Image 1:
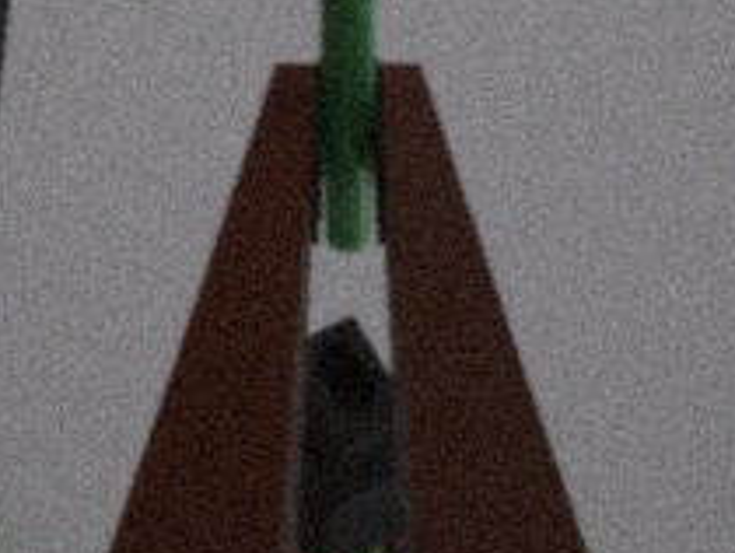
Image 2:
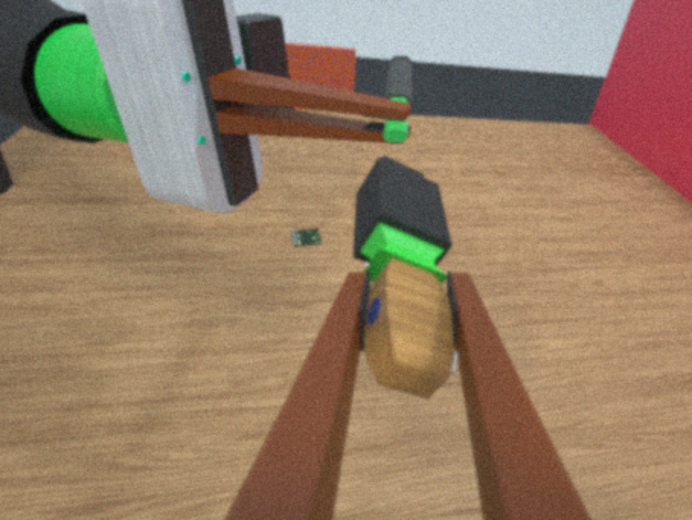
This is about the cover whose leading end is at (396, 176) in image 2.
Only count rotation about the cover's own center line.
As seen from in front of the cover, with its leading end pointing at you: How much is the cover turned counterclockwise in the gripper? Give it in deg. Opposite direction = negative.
30

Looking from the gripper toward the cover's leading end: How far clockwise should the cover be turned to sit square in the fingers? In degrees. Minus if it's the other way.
-30

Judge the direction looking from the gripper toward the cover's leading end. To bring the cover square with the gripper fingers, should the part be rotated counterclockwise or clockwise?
Counterclockwise

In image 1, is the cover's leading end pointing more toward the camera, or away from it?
Toward
